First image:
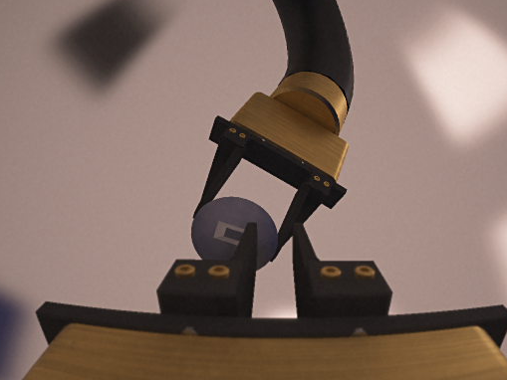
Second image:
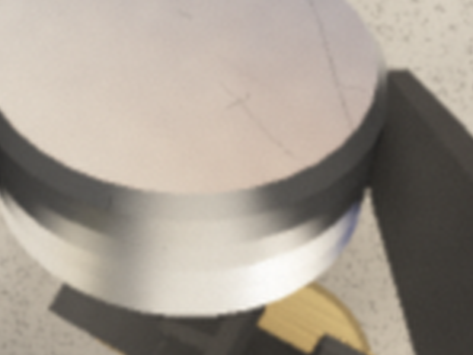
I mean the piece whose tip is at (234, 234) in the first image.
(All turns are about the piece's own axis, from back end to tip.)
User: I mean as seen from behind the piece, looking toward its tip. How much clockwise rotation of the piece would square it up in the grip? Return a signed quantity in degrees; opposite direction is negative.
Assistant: -11

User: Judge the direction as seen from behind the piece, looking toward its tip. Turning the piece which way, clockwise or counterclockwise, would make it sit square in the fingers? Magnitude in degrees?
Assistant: 11° counterclockwise
